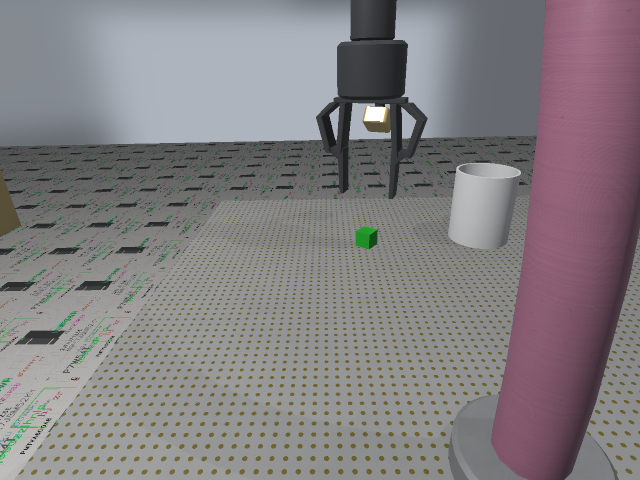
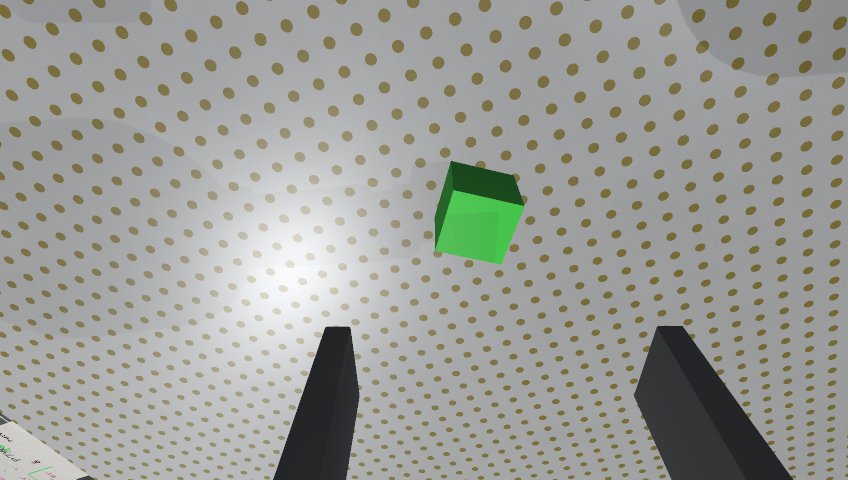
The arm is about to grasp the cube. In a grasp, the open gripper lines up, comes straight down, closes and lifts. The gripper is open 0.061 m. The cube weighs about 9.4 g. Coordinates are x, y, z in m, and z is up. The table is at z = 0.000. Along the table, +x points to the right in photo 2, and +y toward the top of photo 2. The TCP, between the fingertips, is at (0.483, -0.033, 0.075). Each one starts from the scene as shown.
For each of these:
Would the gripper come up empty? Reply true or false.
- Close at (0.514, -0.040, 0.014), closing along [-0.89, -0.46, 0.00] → true
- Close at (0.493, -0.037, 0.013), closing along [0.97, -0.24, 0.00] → false
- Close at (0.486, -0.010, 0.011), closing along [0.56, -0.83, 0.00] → true
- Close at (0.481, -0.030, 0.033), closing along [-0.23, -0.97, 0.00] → true
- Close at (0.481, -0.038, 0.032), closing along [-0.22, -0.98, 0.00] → true
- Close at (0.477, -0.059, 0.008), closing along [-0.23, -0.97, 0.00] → true
